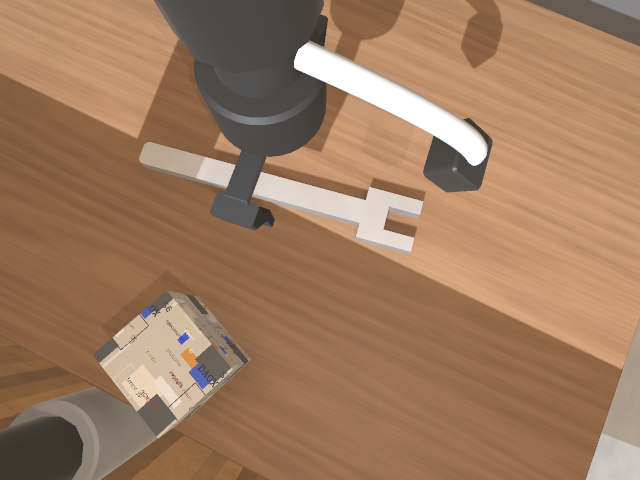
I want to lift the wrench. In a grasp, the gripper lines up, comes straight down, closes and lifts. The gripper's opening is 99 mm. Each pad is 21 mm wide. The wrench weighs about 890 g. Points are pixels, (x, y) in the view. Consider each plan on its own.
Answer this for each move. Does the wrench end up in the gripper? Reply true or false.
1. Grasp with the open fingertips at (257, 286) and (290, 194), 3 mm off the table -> false
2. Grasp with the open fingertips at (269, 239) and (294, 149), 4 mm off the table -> true
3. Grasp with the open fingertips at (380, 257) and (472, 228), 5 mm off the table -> false
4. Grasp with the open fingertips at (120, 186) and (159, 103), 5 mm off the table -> false
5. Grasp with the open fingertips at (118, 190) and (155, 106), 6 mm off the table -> false
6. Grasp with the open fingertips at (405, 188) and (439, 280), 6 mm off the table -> false
